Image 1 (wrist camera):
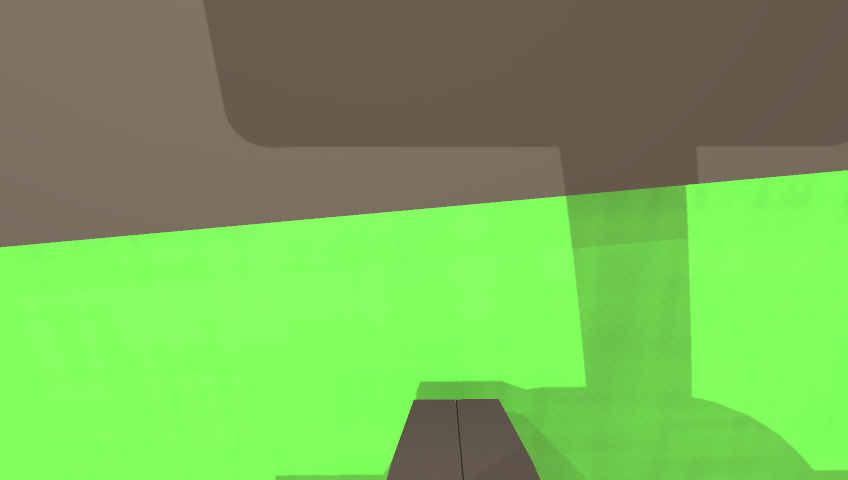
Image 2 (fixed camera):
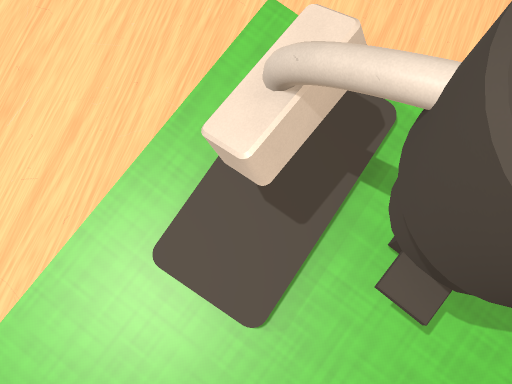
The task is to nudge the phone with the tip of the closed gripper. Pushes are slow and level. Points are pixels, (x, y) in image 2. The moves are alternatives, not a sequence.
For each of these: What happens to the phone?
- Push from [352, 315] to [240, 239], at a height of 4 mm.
It slides, and turns clockwise by about 25° (seen from above).
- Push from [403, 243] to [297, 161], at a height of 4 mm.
It slides, and turns counterclockwise by about 20° (seen from above).
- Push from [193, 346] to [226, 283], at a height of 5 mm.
It slides along with almost no turn.
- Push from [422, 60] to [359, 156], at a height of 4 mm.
It slides, and turns clockwise by about 10° (seen from above).
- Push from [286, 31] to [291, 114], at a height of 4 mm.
It slides, and turns clockwise by about 15° (seen from above).
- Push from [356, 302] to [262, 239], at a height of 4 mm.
It slides, and turns clockwise by about 20° (seen from above).
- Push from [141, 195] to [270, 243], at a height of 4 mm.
It slides, and turns counterclockwise by about 30° (seen from above).
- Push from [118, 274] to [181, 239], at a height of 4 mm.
It slides along with almost no turn.
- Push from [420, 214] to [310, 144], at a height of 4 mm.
It slides, and turns counterclockwise by about 25° (seen from above).
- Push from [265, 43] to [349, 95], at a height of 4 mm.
It slides, and turns clockwise by about 25° (seen from above).
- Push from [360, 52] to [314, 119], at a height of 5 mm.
It slides along with almost no turn.
